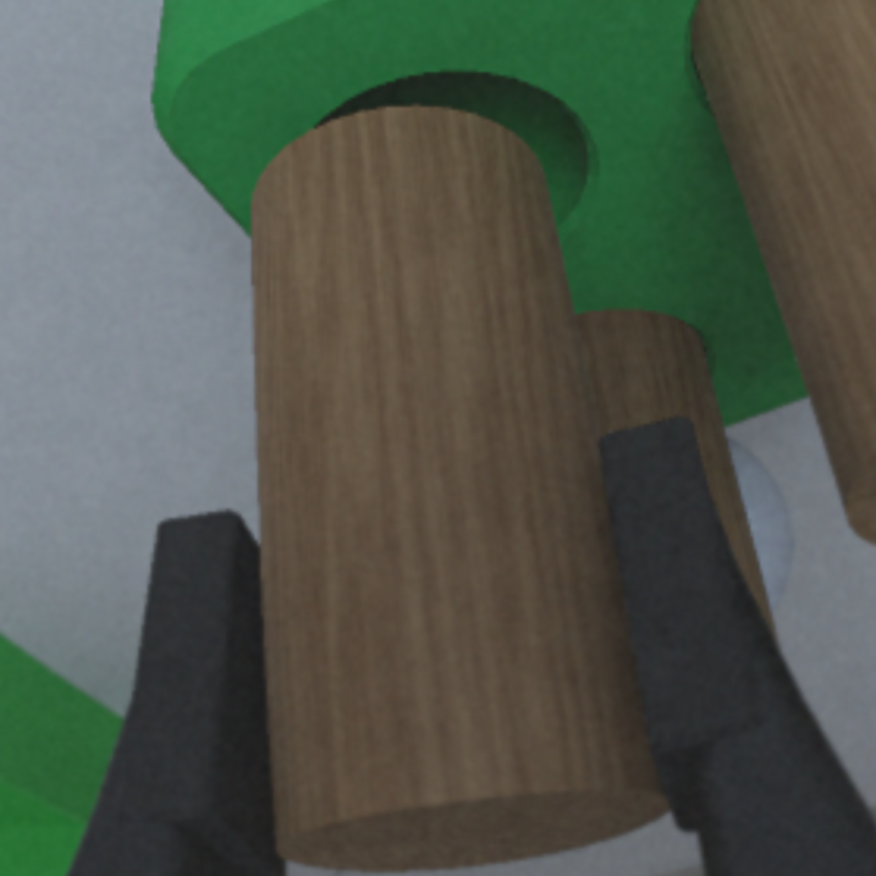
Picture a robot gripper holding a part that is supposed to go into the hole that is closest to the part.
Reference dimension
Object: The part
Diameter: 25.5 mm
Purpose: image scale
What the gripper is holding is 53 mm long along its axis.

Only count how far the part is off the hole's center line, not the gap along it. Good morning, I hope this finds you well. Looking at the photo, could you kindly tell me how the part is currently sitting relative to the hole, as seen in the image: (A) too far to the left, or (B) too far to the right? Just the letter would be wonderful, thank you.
A
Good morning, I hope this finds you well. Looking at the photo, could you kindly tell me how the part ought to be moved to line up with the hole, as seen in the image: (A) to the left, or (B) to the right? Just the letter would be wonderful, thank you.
B
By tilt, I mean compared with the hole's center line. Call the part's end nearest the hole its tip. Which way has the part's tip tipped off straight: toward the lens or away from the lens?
Toward the lens, by 3.4°.
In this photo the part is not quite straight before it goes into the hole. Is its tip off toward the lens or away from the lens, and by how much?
Toward the lens, 3.4°
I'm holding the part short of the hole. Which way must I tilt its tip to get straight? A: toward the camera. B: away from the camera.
B
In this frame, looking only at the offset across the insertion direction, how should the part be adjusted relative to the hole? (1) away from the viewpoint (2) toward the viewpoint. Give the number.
1
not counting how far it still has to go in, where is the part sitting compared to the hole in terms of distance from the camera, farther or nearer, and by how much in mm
nearer, 1 mm
